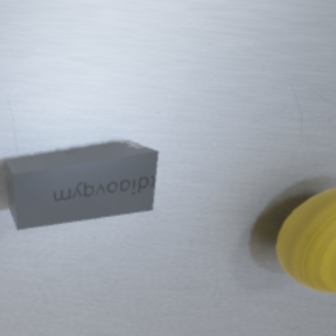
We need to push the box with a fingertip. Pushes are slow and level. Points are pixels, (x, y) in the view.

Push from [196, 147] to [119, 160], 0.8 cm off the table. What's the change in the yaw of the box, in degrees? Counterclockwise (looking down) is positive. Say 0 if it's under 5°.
0
